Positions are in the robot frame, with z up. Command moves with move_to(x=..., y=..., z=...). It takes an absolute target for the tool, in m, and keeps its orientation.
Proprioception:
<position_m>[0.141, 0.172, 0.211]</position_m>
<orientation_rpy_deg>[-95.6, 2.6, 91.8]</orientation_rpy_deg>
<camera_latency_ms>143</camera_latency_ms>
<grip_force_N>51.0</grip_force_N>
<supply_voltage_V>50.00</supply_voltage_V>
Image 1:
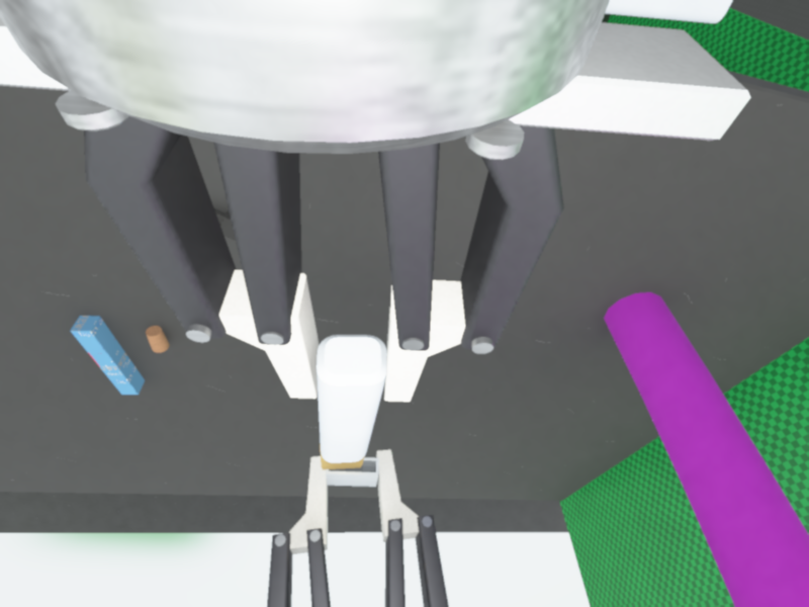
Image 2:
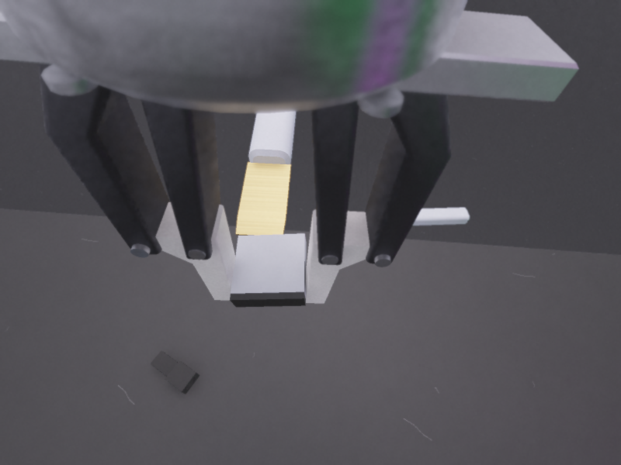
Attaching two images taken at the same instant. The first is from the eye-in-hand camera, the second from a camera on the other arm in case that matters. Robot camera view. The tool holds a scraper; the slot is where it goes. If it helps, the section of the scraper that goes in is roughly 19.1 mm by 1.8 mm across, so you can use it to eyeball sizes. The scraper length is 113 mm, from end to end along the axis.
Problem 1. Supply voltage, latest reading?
50.00 V

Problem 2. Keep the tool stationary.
move_to(x=0.141, y=0.172, z=0.211)
